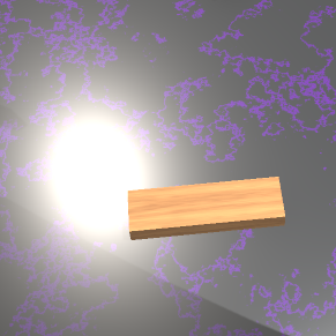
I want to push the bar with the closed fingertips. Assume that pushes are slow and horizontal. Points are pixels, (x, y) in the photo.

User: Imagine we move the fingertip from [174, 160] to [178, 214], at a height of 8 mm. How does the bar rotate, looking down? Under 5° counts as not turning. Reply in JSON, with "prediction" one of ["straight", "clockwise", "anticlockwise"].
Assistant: {"prediction": "anticlockwise"}
